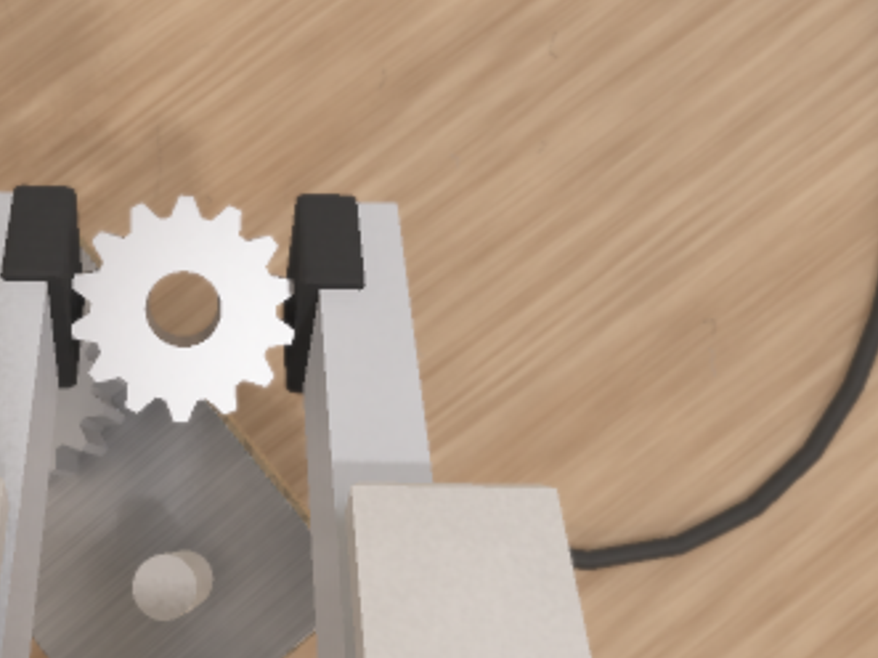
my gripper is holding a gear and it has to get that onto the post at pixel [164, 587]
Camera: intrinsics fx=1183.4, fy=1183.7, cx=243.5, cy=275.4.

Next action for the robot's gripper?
Swing the gear's tail end 7° to the left and 14° toward the top of the picture, pivoting on its leading end. Shift the gear 3.7 mm to the left and 38.3 mm toward the bottom of the picture. Then guide it straight on.
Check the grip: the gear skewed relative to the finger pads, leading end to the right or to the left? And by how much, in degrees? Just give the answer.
0°
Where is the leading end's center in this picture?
[183, 301]
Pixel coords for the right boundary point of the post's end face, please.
[196, 587]
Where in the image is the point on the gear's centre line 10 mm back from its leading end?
[183, 306]
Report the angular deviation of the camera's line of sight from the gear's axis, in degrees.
3°
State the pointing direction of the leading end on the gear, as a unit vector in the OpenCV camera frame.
[-0.05, -0.03, 1.00]
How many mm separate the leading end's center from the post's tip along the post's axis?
Hard to tell from nearly end-on: about 5 to 23 mm. A look from the side would settle it.
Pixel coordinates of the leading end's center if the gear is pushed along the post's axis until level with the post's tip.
[193, 316]
